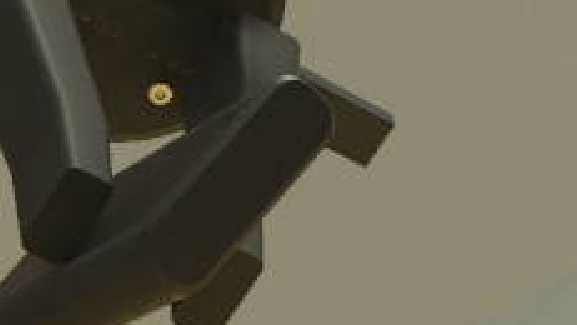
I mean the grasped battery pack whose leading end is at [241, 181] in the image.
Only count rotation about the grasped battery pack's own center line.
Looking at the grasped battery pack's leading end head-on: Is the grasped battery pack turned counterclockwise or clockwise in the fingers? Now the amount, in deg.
clockwise, 20 degrees

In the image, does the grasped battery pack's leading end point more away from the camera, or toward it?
toward

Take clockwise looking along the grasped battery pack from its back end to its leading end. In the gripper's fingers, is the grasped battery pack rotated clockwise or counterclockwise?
counterclockwise
